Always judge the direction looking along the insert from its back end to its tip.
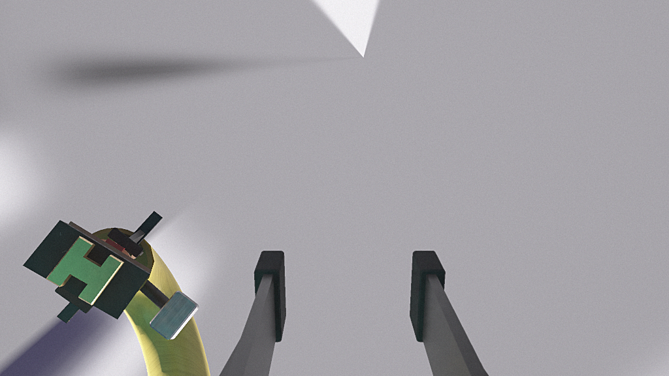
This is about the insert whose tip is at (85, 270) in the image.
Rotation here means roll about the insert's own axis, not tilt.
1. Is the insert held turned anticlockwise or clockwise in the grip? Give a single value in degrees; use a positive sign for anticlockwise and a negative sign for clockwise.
-6
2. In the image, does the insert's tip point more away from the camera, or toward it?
toward
